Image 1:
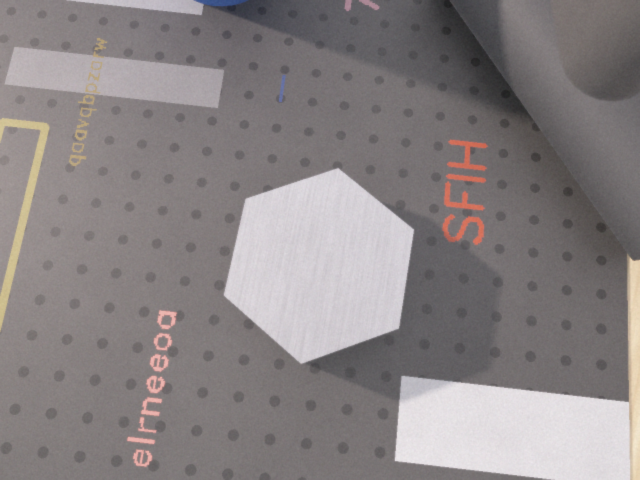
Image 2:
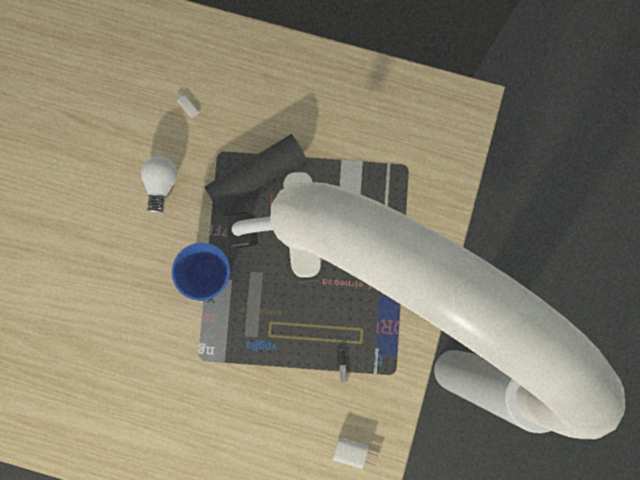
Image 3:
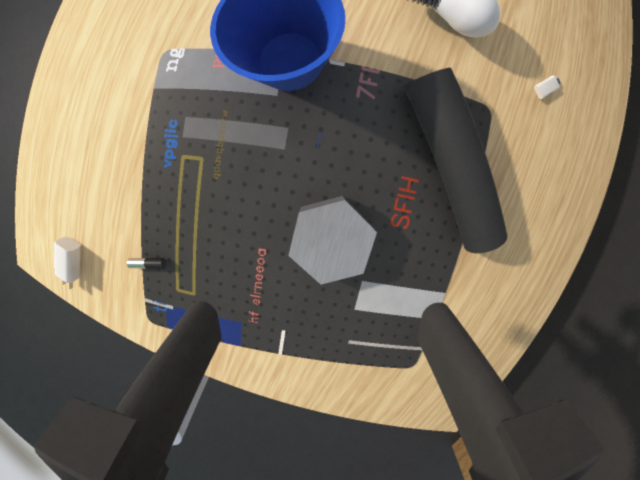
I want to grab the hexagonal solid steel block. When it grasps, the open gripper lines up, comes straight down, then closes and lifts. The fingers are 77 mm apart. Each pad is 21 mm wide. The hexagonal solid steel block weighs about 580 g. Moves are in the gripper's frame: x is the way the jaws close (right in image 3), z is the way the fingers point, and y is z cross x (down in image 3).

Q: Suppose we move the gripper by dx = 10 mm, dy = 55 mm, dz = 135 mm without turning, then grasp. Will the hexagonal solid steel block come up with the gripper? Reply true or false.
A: false

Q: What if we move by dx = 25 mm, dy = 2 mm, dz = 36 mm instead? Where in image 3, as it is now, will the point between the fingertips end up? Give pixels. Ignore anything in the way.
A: (369, 289)

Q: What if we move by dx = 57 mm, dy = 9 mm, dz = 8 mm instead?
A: (448, 329)

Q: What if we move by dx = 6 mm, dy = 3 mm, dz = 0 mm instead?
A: (334, 334)

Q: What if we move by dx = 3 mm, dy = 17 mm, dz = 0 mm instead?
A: (326, 362)
